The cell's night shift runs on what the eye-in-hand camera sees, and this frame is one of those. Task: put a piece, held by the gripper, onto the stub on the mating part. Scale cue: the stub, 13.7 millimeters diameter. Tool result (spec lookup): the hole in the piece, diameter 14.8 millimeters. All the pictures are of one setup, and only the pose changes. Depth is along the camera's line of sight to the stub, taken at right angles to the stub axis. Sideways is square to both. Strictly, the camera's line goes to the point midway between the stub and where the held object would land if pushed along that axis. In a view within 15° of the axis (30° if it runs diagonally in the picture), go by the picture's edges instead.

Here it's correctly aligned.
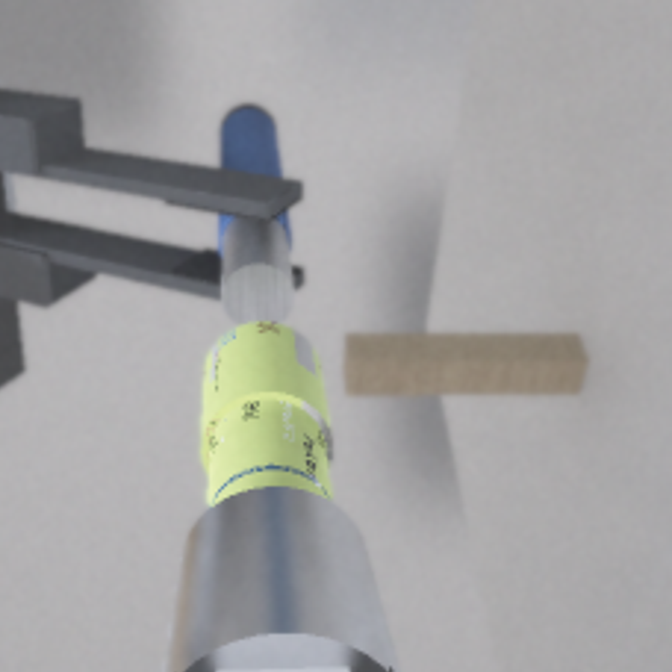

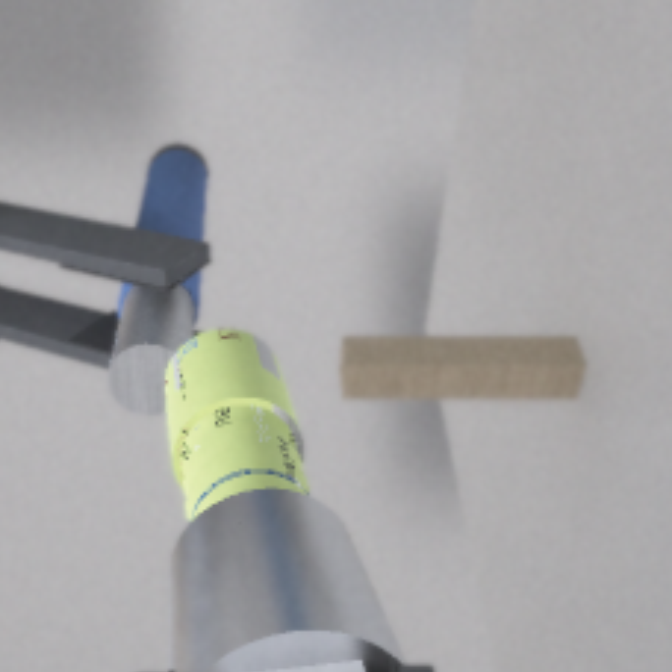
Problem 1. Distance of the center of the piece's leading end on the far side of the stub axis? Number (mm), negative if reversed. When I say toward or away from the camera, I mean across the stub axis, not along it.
-5.0
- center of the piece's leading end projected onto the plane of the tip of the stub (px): (223, 359)

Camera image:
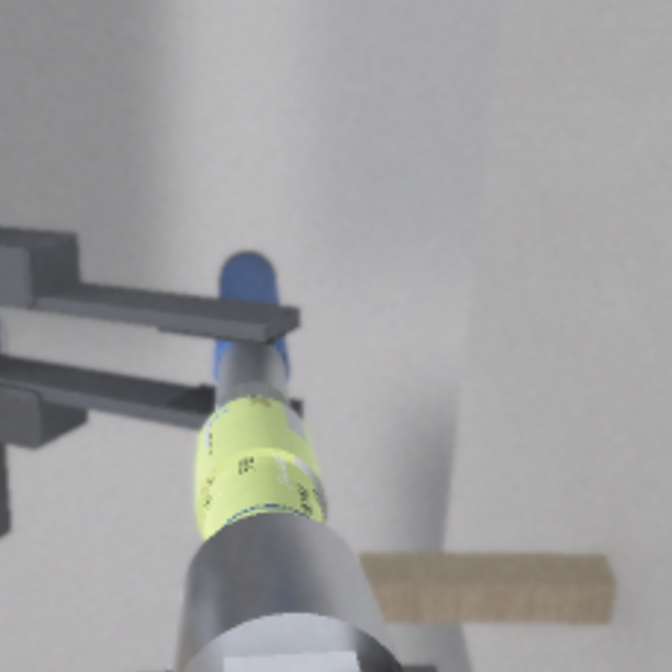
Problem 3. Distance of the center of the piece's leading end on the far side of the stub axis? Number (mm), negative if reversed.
-0.1
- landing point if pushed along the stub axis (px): (252, 418)

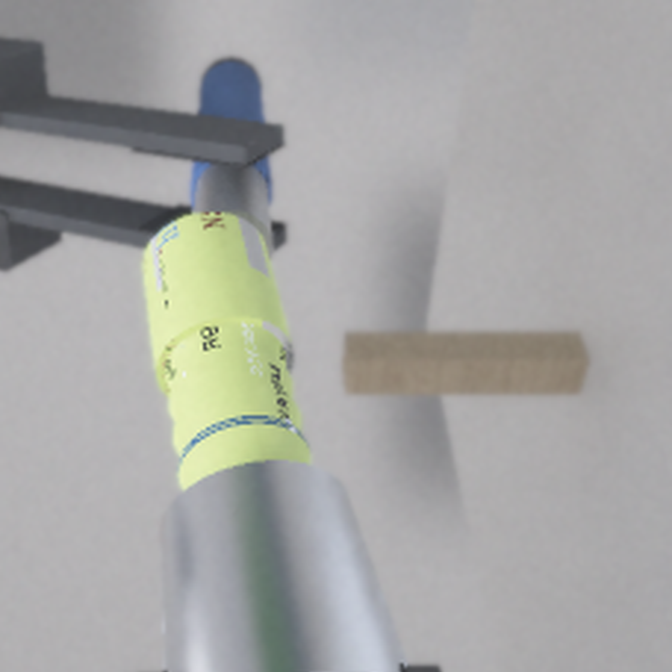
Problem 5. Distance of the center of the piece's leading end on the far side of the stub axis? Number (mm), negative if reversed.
-4.4
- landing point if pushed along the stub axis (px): (207, 223)

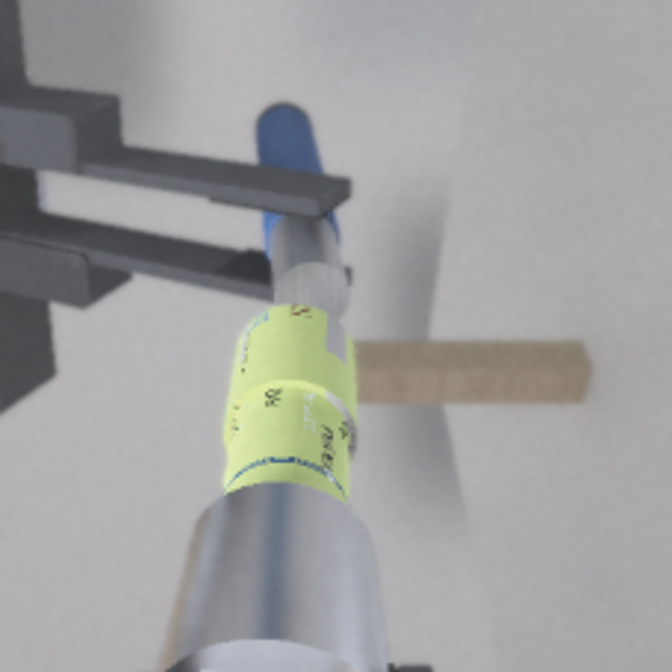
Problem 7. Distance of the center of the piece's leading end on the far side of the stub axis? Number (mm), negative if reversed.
-1.2
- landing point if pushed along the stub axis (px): (288, 294)

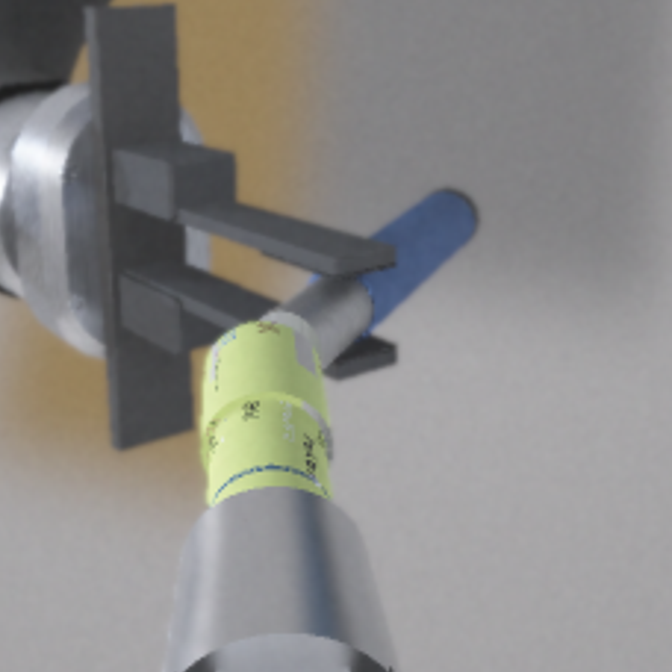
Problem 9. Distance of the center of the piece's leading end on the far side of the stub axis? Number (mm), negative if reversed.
-2.4
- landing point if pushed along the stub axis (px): (297, 345)

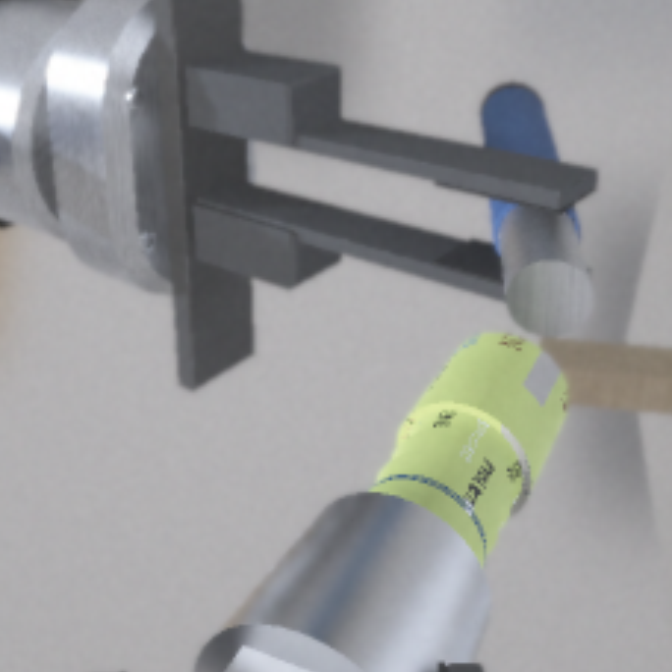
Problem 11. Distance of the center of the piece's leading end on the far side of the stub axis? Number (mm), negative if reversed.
6.8
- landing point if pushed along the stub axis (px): (502, 342)

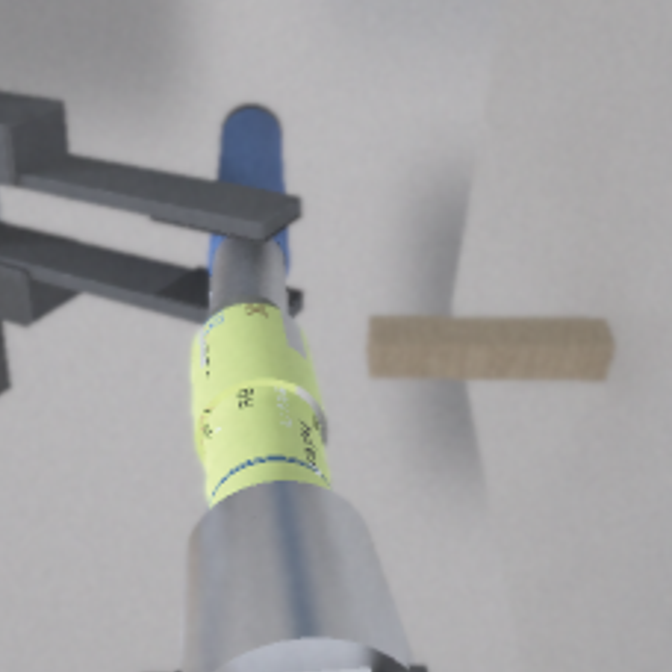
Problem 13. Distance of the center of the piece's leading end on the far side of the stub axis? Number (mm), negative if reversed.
-0.1
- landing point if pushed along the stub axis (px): (250, 330)
